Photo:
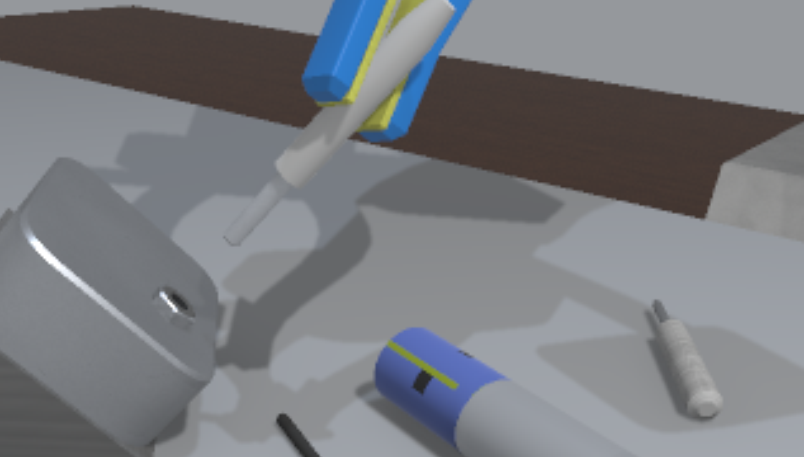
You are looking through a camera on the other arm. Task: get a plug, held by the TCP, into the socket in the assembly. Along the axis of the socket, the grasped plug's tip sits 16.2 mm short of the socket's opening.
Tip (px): [229, 240]
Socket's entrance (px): [179, 301]
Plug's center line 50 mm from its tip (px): [412, 38]
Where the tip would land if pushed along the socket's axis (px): [177, 297]
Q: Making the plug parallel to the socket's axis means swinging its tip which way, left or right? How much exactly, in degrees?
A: Left, 1°
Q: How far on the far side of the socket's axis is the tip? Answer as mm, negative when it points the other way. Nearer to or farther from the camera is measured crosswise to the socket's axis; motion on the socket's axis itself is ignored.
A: 1.0
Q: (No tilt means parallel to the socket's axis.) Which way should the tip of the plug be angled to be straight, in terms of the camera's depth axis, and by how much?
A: Toward the camera, 9°
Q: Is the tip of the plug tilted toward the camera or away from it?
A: away
